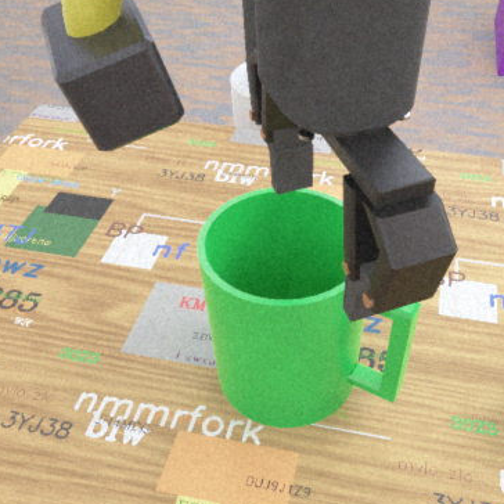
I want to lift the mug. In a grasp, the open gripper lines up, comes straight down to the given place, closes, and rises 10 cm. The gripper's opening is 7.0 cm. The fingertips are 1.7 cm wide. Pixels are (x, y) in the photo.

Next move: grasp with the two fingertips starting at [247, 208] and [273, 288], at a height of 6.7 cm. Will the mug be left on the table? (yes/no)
no
